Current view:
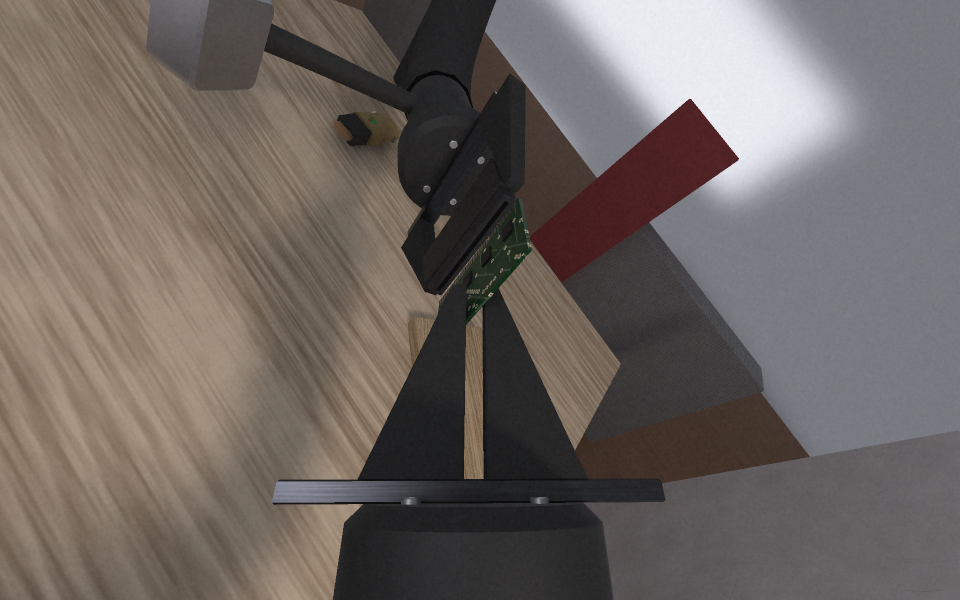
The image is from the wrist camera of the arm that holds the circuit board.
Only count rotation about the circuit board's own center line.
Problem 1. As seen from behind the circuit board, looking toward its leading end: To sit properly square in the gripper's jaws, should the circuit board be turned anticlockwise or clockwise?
anticlockwise
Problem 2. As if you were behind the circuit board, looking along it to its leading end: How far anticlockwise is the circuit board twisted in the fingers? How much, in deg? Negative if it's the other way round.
-29
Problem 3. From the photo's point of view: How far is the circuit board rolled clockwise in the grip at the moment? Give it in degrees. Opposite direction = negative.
29
